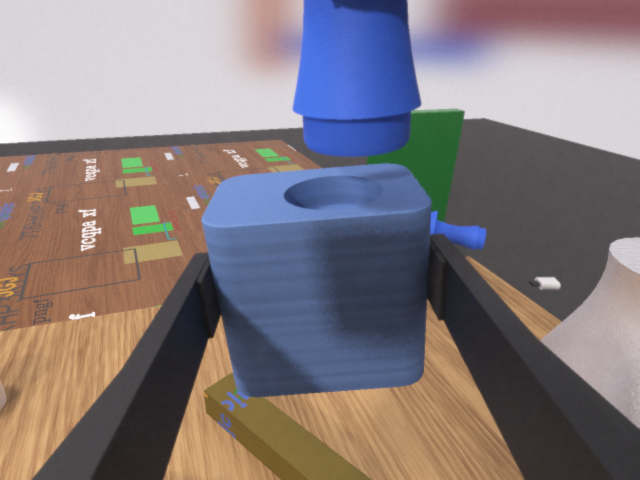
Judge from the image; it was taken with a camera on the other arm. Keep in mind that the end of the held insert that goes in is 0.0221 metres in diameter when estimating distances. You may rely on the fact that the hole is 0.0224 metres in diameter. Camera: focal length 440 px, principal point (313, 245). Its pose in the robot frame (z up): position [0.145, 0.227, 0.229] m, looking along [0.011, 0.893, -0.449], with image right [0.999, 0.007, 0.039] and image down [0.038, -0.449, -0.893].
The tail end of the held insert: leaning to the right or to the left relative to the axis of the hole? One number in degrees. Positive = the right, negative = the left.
1
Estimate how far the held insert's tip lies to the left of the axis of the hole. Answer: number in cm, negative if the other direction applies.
-0.56
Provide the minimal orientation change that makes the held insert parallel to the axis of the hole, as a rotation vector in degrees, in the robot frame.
[-2, -1, 0]
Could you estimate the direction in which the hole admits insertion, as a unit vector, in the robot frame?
[0.12, 0.00, -0.99]
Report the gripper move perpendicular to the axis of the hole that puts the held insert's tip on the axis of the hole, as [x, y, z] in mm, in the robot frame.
[-5.5, 1.5, -0.6]
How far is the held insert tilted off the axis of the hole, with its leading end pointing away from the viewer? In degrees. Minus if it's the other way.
2
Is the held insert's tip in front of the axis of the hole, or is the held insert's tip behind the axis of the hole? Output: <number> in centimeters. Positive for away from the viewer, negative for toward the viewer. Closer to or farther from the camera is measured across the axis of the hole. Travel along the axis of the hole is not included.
-0.13
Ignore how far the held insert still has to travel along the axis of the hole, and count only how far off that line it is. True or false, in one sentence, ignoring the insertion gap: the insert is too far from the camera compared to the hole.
False, it is not too far from the camera.
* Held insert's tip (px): (356, 142)
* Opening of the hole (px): (332, 191)
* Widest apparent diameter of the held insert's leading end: 99 px
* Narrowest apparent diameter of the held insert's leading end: 27 px
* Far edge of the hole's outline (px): (333, 175)
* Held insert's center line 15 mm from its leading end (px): (355, 65)
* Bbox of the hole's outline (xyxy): [283, 175, 382, 209]
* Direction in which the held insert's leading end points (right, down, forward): [0.06, 0.88, 0.47]
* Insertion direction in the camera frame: [0.08, 0.89, 0.44]
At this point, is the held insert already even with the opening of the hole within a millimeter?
No
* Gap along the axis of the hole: 1.11 cm
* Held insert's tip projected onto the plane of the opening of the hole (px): (358, 191)
